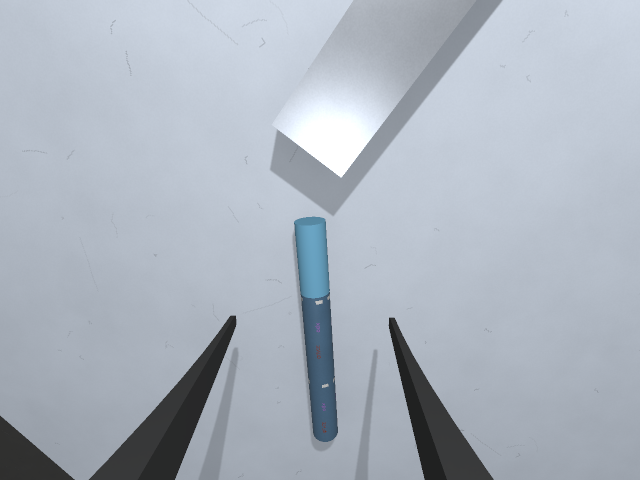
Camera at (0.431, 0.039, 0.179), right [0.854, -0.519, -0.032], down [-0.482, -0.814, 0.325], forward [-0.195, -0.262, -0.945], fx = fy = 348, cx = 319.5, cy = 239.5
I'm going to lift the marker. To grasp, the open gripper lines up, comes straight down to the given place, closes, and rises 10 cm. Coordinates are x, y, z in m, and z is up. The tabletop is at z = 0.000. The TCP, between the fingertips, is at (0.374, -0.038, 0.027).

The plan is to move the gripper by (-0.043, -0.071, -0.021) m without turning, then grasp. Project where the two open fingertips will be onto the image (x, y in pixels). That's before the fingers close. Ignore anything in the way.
(255, 415) and (376, 417)

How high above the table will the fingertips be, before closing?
0.006 m

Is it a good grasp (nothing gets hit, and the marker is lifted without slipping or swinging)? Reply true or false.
true

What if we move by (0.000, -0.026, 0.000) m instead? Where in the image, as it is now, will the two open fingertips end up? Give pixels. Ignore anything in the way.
(265, 356) and (412, 359)

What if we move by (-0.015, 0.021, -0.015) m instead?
(198, 286) and (341, 287)

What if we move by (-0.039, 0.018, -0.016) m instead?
(168, 310) and (305, 312)

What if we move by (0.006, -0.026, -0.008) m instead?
(276, 342) and (419, 344)

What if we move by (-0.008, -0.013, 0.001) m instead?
(238, 346) and (387, 348)
